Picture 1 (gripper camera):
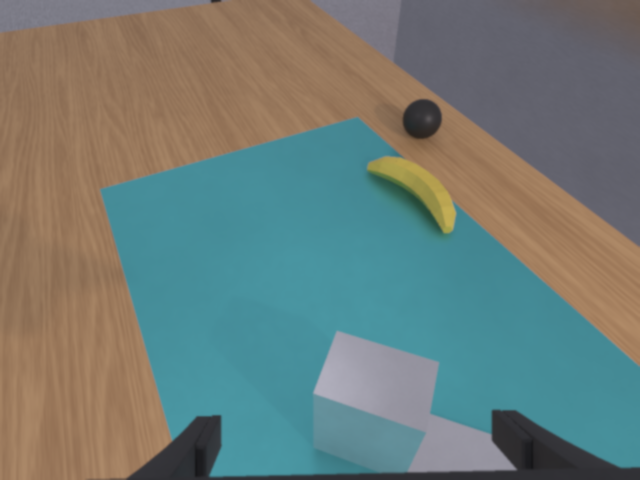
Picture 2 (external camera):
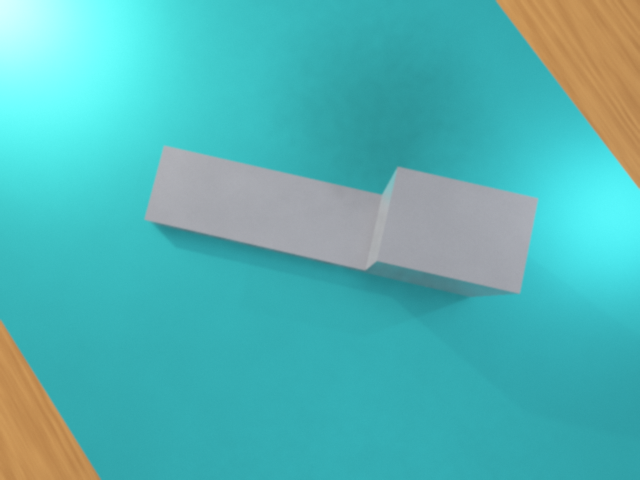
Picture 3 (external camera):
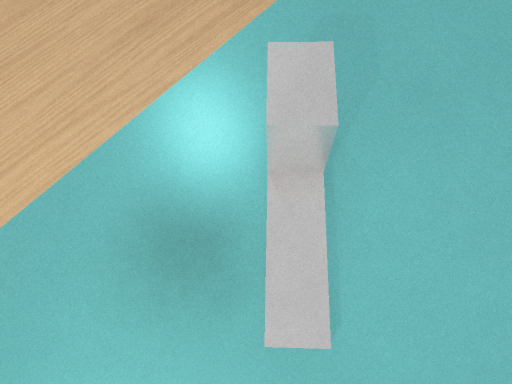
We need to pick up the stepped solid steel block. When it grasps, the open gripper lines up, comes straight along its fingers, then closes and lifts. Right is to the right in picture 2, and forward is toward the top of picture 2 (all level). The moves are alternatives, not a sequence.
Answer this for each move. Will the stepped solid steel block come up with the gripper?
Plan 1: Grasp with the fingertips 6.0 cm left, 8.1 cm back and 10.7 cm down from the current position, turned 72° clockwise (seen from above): No
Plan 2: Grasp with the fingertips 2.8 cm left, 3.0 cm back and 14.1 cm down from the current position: No
